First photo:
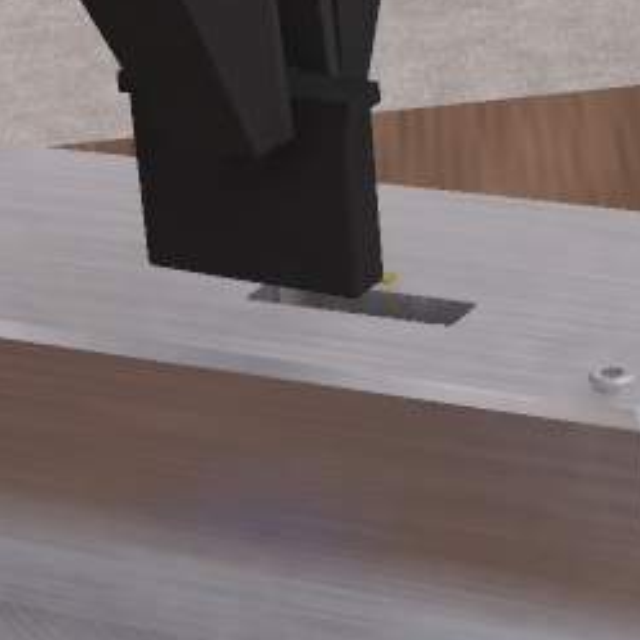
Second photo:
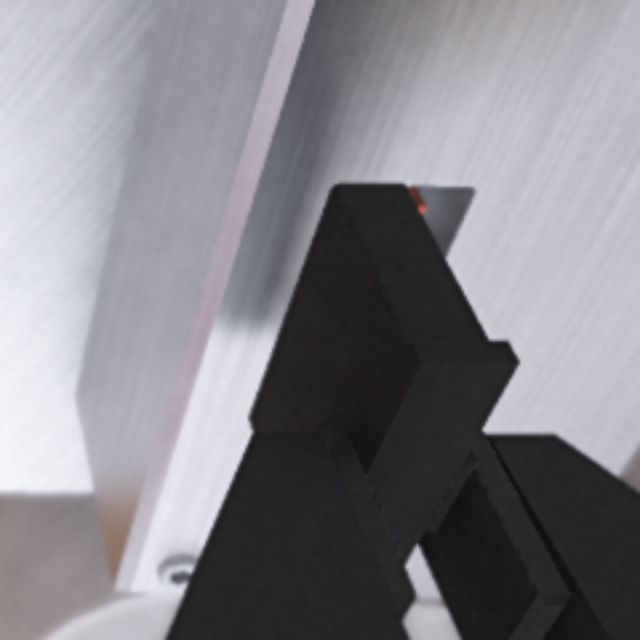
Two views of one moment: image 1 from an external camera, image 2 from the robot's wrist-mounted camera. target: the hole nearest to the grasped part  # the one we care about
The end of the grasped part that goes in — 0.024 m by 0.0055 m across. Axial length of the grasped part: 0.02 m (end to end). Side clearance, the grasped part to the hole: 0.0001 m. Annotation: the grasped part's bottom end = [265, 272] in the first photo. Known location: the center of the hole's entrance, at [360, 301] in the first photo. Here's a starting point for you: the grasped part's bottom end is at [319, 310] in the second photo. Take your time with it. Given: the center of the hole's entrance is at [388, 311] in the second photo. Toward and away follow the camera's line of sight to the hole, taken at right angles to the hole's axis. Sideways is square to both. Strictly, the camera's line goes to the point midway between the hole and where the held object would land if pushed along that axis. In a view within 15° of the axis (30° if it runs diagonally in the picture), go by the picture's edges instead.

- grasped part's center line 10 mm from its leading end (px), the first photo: [255, 176]
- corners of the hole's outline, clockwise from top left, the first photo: [243, 299], [273, 277], [479, 303], [451, 326]
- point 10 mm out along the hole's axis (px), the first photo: [348, 208]
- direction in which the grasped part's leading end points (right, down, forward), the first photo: [0.06, 0.87, 0.49]
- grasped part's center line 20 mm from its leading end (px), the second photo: [396, 500]
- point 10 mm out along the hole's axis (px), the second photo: [427, 387]
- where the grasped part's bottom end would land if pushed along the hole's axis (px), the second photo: [298, 263]
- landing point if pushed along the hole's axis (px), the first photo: [273, 332]

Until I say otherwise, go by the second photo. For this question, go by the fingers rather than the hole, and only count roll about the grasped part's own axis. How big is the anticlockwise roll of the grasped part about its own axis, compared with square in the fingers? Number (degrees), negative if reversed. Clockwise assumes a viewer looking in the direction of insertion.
0.0

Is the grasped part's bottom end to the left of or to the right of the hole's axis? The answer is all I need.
left

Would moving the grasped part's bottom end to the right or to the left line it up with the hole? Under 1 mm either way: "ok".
right

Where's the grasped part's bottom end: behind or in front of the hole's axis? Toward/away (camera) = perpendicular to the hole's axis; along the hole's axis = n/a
in front

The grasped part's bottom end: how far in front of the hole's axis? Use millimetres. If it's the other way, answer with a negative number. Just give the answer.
9.1

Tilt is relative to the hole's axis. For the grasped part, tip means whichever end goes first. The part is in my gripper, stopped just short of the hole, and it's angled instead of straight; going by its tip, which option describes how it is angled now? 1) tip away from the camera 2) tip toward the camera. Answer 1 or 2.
2

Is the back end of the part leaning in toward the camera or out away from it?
away
